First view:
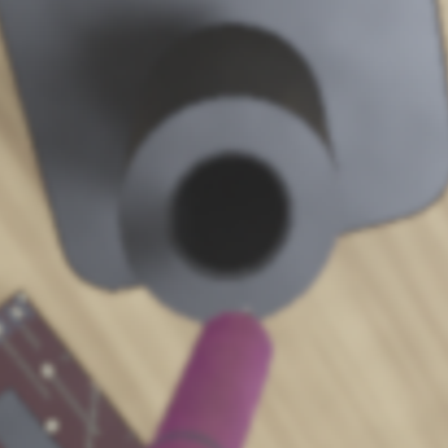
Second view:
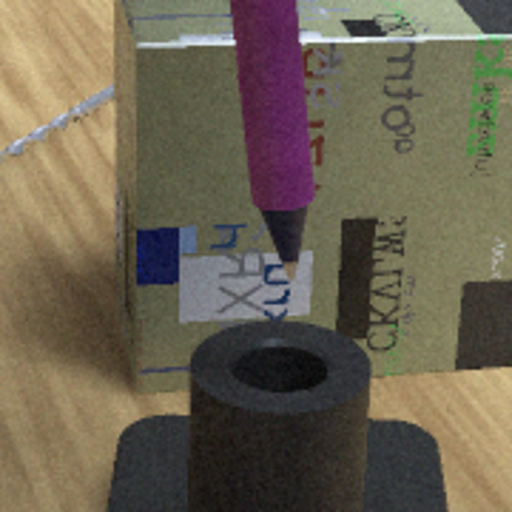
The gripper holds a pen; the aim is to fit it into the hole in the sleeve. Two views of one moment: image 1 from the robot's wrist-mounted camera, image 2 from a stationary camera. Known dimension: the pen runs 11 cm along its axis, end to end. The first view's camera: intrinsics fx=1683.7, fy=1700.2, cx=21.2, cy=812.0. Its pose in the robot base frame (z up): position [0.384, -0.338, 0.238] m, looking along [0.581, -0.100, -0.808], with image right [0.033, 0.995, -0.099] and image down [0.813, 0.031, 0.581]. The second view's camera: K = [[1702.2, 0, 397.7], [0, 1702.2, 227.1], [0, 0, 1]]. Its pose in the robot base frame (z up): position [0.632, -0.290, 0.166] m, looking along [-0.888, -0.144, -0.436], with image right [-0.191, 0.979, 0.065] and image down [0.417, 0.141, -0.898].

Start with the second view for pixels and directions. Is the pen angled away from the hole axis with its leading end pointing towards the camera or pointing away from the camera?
towards

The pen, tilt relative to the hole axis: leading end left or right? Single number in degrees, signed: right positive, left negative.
8

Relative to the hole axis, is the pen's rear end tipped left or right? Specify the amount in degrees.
8 degrees left

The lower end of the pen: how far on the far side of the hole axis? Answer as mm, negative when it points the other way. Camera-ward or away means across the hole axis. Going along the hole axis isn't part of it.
-5

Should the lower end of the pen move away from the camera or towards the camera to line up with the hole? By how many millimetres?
5 mm away
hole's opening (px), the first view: x=229, y=217
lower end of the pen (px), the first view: x=247, y=313
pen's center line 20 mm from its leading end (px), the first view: x=221, y=384
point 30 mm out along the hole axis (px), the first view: x=229, y=311
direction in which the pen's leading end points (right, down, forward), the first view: [0.23, -0.56, 0.79]
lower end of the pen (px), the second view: x=291, y=279
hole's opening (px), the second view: x=281, y=364
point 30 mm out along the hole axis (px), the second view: x=289, y=160
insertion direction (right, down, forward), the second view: [-0.07, 0.90, 0.44]
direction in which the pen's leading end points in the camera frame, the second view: [0.07, 0.91, 0.40]
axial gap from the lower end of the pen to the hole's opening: 16 mm
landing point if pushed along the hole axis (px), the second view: x=287, y=386
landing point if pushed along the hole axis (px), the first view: x=246, y=263

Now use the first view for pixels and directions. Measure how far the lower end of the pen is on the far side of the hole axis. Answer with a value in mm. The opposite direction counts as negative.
5

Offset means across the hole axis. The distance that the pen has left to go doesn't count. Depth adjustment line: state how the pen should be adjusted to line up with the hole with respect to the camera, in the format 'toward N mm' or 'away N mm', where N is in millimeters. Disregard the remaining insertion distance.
toward 5 mm
